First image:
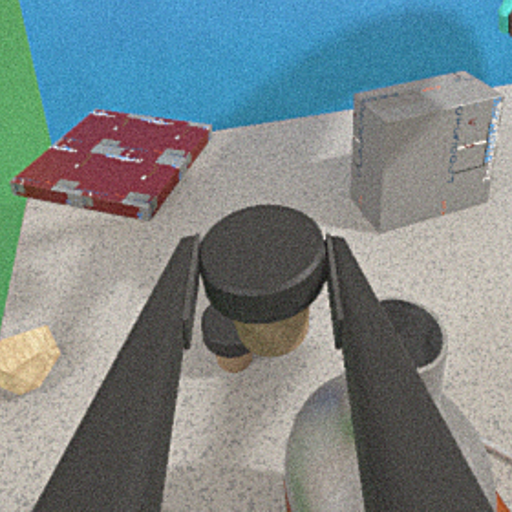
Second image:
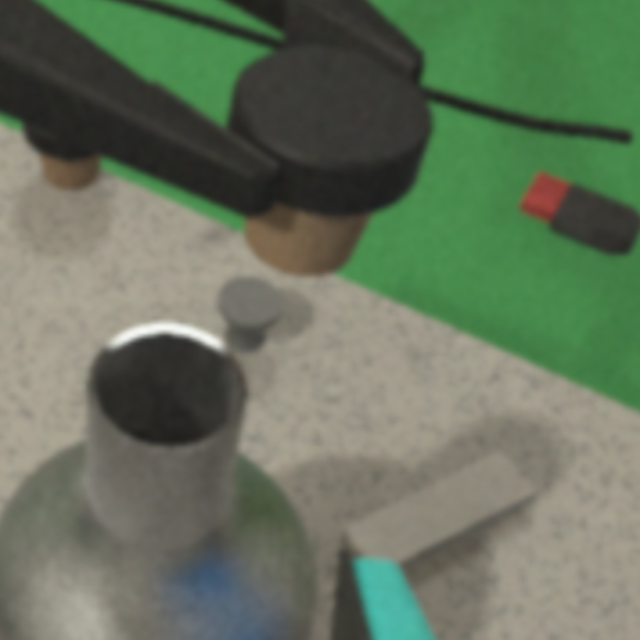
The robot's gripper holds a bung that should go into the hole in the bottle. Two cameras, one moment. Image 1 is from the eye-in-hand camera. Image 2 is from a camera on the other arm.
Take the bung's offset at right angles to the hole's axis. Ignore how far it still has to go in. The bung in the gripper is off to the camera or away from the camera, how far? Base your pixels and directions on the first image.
To the camera, 8.6 mm.
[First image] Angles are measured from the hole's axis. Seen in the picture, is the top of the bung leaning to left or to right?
left
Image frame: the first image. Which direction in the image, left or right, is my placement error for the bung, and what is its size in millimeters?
Left, 36.0 mm
